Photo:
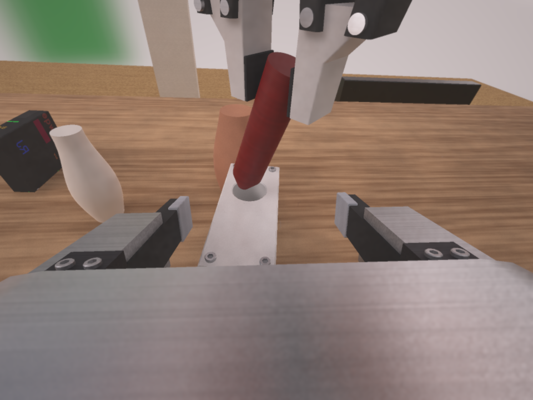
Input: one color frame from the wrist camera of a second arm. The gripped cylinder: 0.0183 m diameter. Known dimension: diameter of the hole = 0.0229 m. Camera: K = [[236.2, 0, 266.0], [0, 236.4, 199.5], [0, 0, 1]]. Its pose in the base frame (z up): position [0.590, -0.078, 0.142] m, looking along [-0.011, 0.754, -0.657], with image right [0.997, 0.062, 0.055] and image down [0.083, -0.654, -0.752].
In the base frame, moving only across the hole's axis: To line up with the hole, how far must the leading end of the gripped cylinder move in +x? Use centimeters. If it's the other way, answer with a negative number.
0.34
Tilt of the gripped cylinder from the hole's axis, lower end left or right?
Left
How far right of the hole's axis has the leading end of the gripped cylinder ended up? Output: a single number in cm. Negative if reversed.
-0.40
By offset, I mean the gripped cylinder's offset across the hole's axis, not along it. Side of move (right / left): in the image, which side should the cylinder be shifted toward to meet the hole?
Right
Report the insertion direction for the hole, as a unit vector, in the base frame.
[0.00, 0.00, -1.00]
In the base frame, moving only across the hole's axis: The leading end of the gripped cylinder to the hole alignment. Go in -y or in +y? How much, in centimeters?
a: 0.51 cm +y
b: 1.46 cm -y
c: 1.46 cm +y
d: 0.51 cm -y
a
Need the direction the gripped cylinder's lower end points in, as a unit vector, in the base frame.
[-0.27, 0.22, -0.94]
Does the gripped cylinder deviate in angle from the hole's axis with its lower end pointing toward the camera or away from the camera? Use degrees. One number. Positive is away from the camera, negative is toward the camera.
15
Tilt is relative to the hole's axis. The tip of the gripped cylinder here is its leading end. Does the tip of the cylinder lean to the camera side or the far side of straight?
It leans to the far side, by 15°.
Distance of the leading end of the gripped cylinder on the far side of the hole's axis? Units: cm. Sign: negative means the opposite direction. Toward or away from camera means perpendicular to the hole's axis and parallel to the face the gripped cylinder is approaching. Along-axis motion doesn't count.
-0.46
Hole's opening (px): [249, 189]
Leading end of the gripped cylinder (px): [243, 184]
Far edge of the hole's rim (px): [249, 179]
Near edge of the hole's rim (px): [249, 200]
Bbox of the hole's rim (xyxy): [232, 179, 266, 200]
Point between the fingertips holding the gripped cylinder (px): [278, 103]
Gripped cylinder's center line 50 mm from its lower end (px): [267, 122]
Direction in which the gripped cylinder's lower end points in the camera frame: [-0.31, 0.54, 0.78]
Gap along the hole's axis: 0.76 cm
